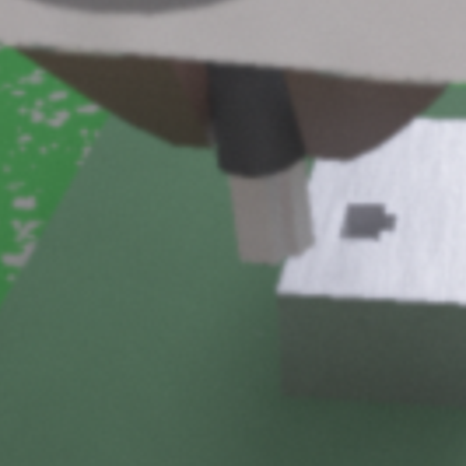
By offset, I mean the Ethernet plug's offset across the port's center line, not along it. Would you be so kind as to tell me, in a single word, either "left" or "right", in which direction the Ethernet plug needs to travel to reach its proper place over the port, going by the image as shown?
right
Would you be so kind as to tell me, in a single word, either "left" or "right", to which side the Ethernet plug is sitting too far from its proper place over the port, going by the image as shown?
left
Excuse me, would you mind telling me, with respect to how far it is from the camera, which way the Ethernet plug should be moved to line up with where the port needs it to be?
Farther from the camera
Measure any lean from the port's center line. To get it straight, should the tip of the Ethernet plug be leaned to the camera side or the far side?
Lean it 8° to the far side.
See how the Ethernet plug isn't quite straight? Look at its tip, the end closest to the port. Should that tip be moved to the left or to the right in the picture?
Left
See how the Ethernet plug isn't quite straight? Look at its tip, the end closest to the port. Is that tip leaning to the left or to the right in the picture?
Right
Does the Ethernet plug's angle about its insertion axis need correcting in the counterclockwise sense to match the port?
Yes.
